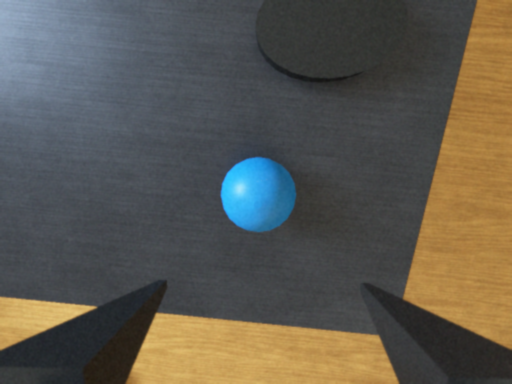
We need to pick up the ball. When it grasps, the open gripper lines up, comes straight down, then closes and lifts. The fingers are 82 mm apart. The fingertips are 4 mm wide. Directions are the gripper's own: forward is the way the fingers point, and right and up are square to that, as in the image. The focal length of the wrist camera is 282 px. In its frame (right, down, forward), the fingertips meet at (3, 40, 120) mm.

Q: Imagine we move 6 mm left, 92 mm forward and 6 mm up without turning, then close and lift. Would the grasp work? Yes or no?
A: No

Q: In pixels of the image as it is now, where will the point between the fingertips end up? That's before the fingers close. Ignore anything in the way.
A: (254, 208)
